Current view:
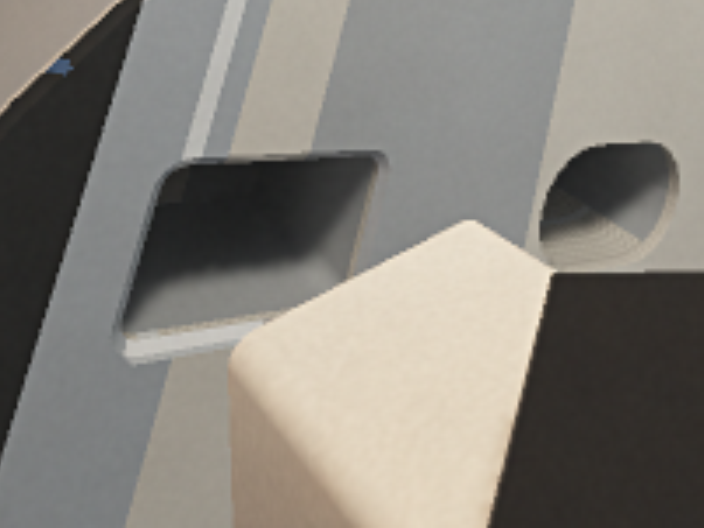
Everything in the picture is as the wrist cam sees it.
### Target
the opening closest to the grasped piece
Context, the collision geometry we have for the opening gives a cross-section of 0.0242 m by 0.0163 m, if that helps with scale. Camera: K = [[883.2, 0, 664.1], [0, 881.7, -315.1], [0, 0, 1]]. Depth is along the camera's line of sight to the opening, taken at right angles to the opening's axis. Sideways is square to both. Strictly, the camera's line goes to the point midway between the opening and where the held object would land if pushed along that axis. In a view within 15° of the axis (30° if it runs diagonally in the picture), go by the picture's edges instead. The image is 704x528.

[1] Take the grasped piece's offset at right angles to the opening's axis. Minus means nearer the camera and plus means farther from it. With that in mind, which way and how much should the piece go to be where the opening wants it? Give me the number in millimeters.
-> -1 mm
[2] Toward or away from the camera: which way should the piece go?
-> Toward the camera
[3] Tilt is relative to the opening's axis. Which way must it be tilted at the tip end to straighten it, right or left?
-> right
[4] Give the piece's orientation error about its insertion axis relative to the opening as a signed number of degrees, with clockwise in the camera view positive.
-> -18°
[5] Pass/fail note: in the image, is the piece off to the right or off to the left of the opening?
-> Off to the right
